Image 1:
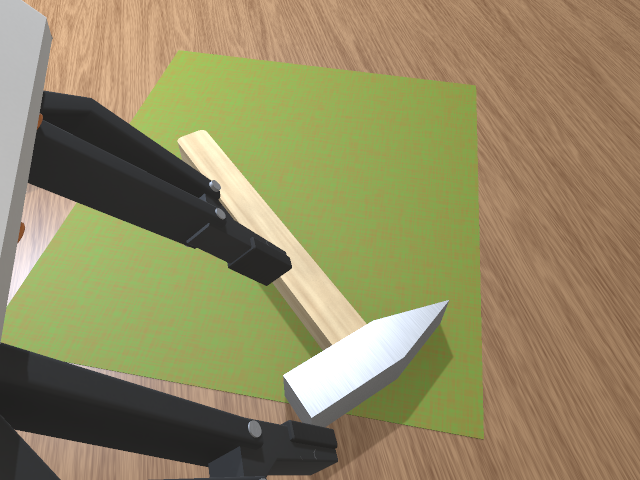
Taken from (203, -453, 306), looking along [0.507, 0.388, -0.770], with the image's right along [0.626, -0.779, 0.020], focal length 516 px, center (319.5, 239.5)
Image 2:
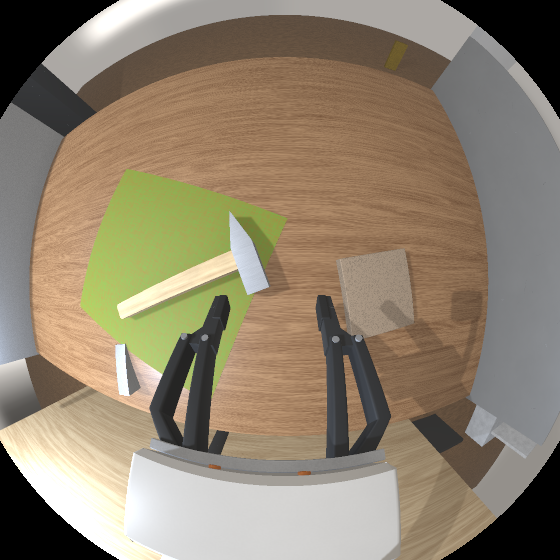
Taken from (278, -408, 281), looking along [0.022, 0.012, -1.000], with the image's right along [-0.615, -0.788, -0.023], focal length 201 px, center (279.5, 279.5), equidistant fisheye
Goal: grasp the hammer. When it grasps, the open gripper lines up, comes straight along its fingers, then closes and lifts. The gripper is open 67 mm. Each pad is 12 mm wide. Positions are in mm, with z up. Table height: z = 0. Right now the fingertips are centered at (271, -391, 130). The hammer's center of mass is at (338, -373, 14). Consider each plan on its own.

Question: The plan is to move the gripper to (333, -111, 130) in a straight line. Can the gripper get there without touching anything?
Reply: Yes.

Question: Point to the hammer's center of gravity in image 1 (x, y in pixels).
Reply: (346, 346)

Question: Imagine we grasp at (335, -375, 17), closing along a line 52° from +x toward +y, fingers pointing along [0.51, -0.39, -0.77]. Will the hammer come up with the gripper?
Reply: No.
